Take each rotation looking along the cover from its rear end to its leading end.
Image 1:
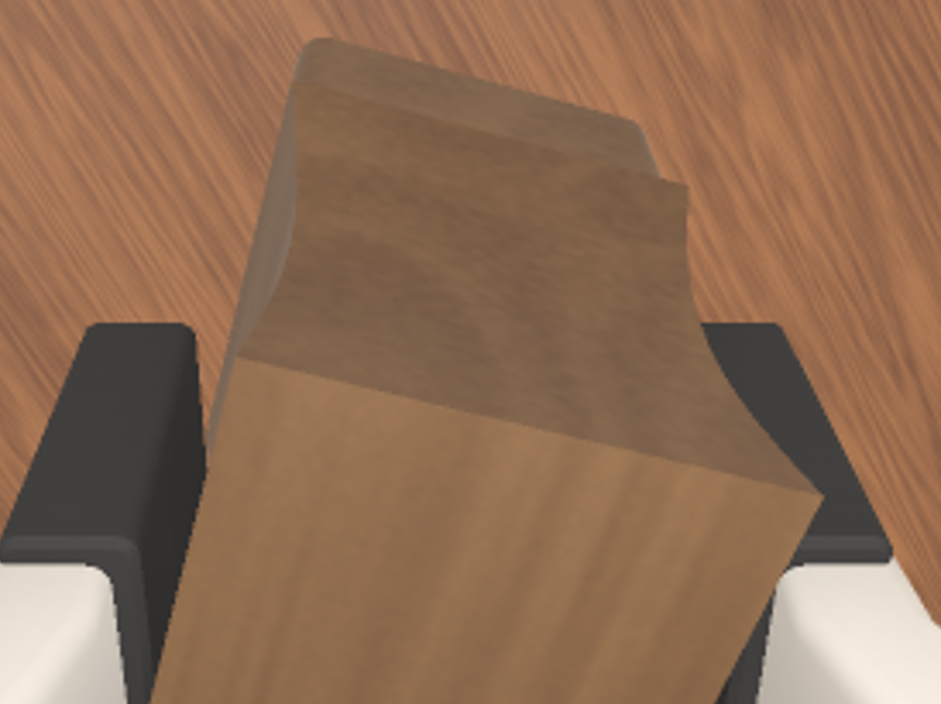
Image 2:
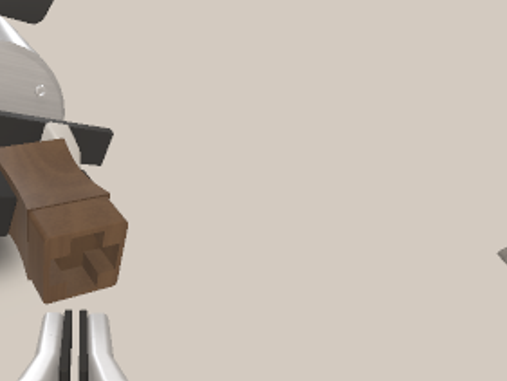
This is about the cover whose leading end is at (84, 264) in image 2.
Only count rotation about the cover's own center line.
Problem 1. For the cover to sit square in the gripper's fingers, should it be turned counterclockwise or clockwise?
counterclockwise
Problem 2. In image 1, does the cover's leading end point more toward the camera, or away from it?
away
